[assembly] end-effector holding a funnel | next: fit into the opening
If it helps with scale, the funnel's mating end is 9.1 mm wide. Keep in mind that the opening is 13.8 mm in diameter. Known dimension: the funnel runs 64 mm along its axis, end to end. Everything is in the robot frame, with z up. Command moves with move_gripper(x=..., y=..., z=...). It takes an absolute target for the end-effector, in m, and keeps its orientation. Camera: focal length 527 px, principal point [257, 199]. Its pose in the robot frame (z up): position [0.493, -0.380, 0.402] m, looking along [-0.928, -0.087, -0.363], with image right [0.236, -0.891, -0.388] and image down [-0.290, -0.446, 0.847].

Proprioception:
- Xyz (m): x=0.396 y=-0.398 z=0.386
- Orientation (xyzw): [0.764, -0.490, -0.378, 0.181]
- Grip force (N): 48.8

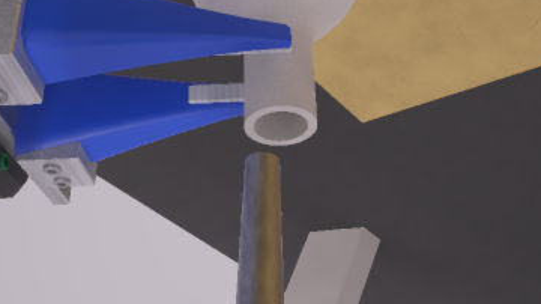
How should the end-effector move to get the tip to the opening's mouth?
move_gripper(x=0.381, y=-0.400, z=0.368)

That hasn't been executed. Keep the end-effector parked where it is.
move_gripper(x=0.396, y=-0.398, z=0.386)

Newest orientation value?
[0.764, -0.490, -0.378, 0.181]
